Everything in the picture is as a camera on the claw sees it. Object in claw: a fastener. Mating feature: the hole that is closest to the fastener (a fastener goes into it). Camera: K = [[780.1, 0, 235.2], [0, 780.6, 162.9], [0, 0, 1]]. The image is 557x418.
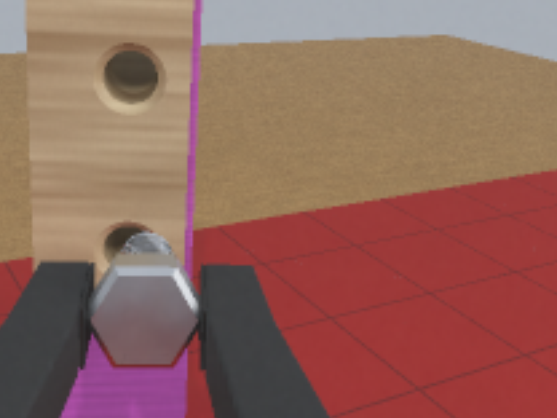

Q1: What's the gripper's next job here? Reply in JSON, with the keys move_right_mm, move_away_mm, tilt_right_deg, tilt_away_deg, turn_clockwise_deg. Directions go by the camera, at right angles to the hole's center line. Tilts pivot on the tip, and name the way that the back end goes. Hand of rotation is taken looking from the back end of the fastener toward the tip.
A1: {"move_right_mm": -4.5, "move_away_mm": 4.5, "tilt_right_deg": -1, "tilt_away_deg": 10, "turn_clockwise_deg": 0}

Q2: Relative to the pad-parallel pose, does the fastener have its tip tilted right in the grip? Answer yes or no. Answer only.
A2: no
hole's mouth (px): (128, 252)
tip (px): (147, 256)
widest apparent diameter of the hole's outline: 52 px
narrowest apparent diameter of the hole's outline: 46 px
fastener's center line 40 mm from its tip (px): (144, 317)
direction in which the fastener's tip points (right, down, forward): [-0.10, -0.15, 0.98]
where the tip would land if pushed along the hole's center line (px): (148, 237)
